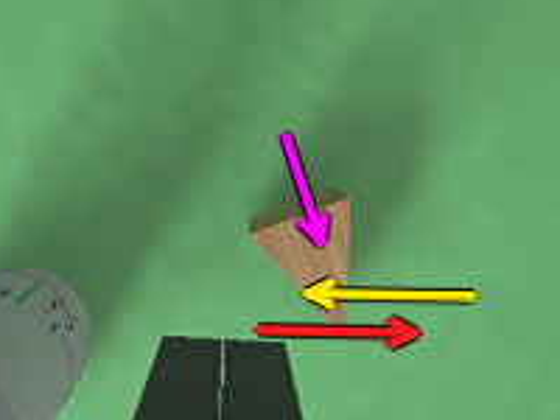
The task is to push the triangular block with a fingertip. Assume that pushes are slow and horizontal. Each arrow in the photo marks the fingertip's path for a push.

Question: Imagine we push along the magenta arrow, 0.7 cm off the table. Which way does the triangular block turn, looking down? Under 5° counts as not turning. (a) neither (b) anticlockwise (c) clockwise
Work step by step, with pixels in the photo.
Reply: The push goes from (286, 136) to (320, 241).
In the photo, it goes mostly down.
The center of mass is at (309, 247). Projected to the push's height, it's at (306, 242).
The push's line passes right of the center of mass.
Pushing down, right of the center of mass, turns it clockwise.
Answer: c
